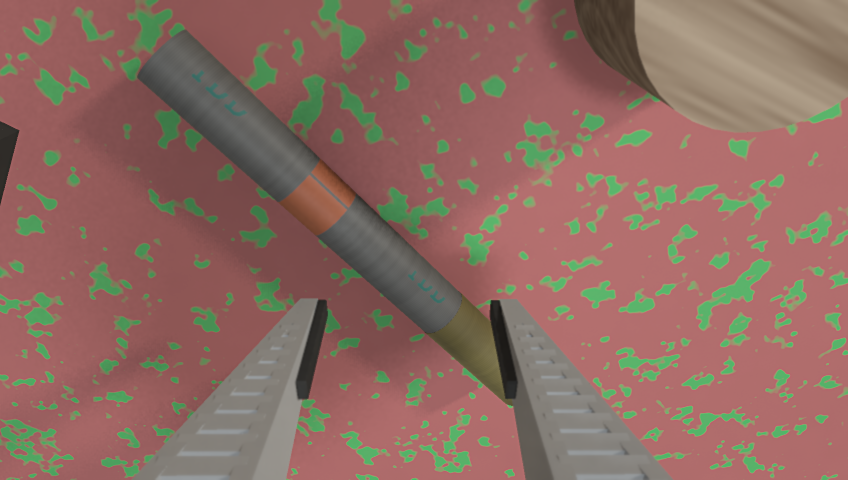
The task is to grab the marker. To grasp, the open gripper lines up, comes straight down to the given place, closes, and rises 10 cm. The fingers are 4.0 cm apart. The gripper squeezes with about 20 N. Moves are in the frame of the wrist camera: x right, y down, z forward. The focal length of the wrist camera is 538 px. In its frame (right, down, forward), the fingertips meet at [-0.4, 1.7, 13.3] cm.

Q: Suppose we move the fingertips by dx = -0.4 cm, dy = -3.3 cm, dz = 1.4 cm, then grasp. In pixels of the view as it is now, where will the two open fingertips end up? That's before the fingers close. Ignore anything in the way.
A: [322, 181] and [469, 181]

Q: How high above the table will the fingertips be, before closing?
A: 0.3 cm

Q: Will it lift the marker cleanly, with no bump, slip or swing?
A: No.
